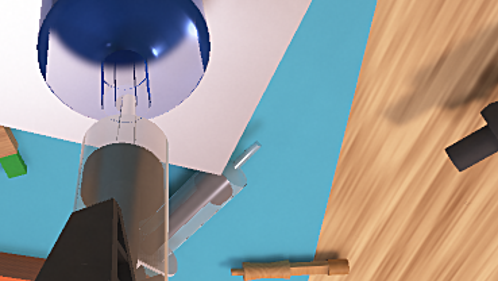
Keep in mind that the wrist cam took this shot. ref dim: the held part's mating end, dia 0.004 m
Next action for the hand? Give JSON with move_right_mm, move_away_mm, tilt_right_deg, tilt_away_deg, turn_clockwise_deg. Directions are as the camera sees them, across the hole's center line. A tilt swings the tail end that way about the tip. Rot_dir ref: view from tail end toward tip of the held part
{"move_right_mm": -0.7, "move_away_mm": 9.9, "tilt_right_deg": 5, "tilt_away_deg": -1, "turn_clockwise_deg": 0}
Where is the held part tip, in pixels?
x=128, y=99
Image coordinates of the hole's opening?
x=126, y=103
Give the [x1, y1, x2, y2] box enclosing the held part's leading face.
[121, 94, 135, 105]
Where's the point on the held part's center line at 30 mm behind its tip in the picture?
x=122, y=188
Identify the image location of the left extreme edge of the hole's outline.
x=115, y=104
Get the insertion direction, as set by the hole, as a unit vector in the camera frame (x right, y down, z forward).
[0.00, -0.65, 0.76]
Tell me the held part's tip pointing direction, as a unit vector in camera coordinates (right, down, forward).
[0.08, -0.66, 0.75]
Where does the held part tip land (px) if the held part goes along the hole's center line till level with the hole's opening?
x=127, y=70
